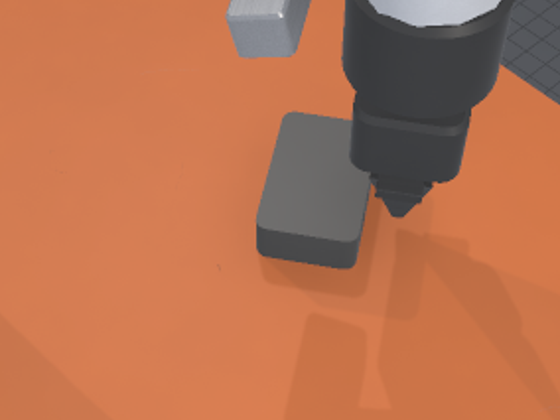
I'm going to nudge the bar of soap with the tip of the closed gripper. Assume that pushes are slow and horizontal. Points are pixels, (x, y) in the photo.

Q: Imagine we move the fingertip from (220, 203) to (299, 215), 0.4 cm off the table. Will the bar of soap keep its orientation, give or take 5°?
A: No.
